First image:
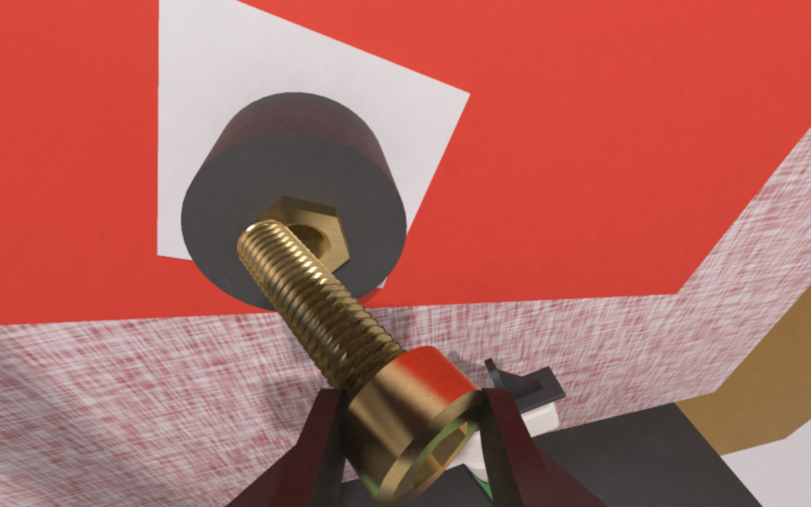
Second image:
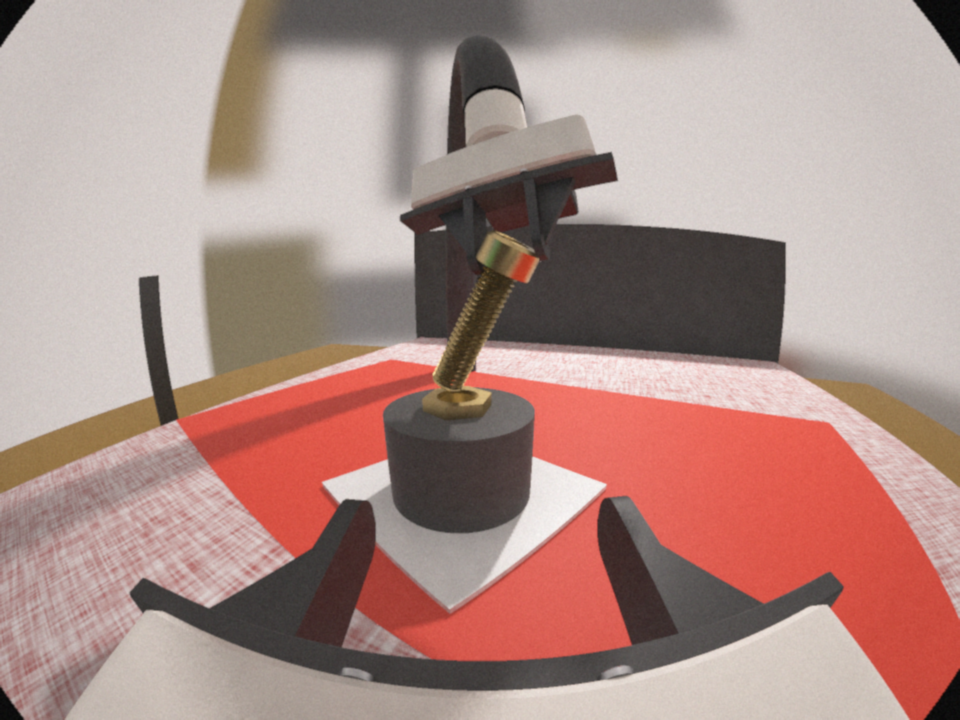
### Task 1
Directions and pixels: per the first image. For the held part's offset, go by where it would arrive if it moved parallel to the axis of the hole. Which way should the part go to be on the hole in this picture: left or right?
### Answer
right
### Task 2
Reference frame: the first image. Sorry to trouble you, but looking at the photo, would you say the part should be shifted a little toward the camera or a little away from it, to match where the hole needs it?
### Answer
away
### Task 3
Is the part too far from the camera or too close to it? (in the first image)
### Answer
Too close to the camera, by 4 mm.
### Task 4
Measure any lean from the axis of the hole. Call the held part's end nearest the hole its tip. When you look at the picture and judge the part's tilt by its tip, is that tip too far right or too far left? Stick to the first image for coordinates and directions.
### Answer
The tip is too far left.
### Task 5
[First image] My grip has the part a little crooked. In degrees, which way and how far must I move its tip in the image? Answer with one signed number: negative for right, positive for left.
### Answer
-28°
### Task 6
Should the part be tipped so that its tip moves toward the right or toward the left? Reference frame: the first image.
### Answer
Its tip should move toward the right.
